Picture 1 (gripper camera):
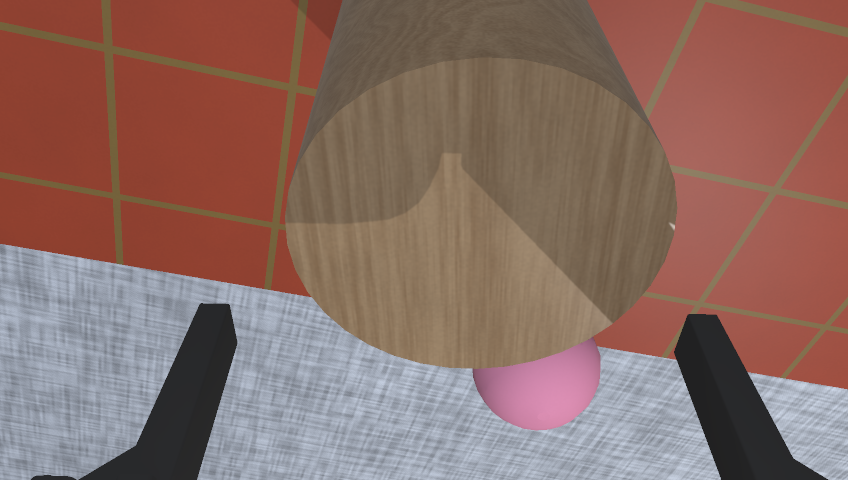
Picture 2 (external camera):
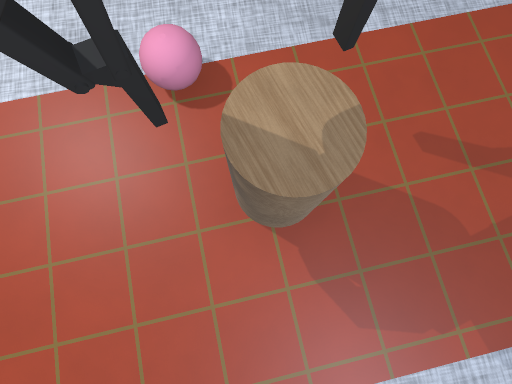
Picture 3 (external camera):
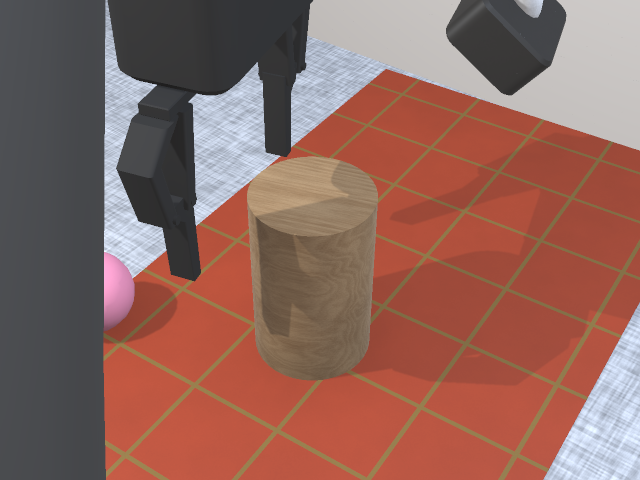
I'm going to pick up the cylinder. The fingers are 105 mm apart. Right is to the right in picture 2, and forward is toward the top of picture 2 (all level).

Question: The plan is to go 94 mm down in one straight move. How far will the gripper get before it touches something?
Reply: About 73 mm
